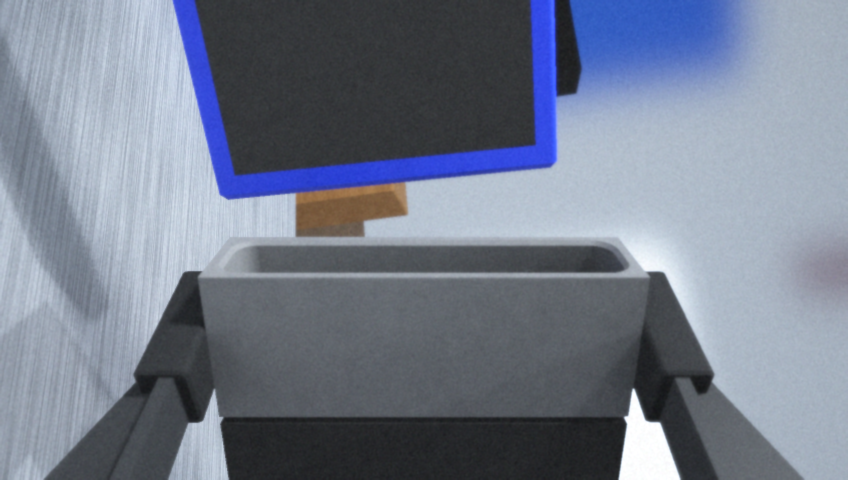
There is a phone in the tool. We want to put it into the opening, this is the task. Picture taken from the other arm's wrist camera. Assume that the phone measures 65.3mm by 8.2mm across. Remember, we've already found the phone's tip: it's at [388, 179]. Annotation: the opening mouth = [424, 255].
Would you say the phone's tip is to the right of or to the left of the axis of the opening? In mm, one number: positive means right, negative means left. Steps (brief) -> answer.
Tip at [388, 179], opening at [424, 255]
Gap along the axis ≈ 9.8 mm
Pushed straight in, it lands at [389, 226]
Its miss has a component of 34.1 px left
Scale that way ≈ 5.21 px/mm
Offset = 34.1 / 5.21 = 6.5 mm
So: -6.5
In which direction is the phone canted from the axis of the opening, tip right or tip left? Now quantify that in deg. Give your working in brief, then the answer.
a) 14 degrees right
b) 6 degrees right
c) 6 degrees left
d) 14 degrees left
Tip at [388, 179]
20 mm back along its center line: [374, 76]
If it were straight, that would be at [386, 75]
The difference has a component of 11.2 px left
At about 5.41 px/mm, that's 11.2 / 5.41 = 2.1 mm
Its tail end leans asin(2.1 / 20) = 6° that way, so its tip points right
So: b
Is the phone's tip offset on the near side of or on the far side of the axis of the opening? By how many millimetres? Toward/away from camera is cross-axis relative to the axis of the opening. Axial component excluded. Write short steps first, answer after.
Tip at [388, 179], opening at [424, 255]
Gap along the axis ≈ 9.8 mm
Pushed straight in, it lands at [389, 226]
Its miss has a component of 29.6 px to the far side
Scale that way ≈ 1.94 px/mm
Offset = 29.6 / 1.94 = 15.3 mm
So: Far side, 15.3 mm
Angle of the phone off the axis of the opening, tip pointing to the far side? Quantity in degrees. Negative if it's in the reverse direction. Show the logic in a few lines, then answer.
Tip at [388, 179]
20 mm back along its center line: [374, 76]
If it were straight, that would be at [386, 75]
The difference has a component of 0.1 px to the near side
At about 0.7 px/mm, that's 0.1 / 0.7 = 0.1 mm
Its tail end leans asin(0.1 / 20) = 0° that way
So: 0
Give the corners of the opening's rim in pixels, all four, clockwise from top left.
[239, 241], [608, 241], [630, 271], [217, 271]
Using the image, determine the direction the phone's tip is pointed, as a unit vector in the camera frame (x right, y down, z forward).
[0.10, 0.92, 0.38]
